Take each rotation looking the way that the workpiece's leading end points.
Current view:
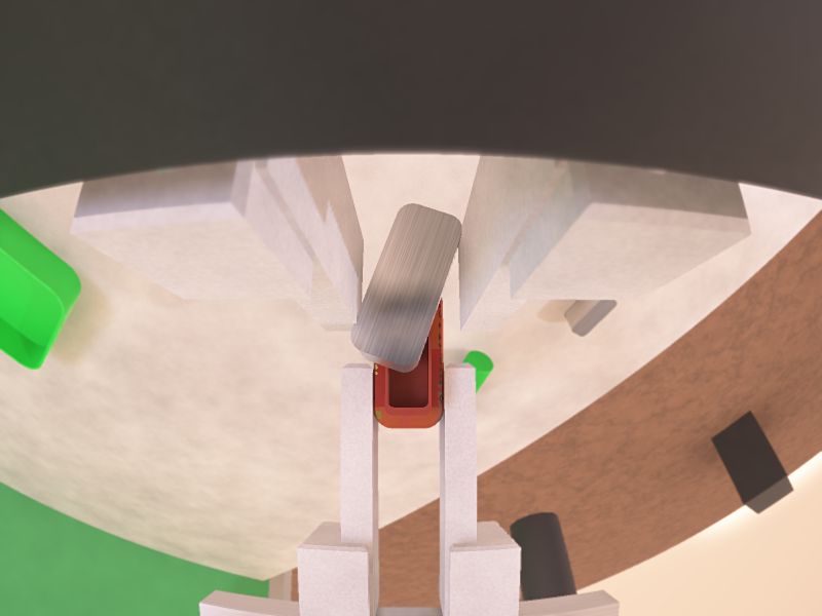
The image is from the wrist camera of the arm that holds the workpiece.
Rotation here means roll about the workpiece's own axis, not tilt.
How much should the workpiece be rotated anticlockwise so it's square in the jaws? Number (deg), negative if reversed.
19.2
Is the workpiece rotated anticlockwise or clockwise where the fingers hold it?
clockwise
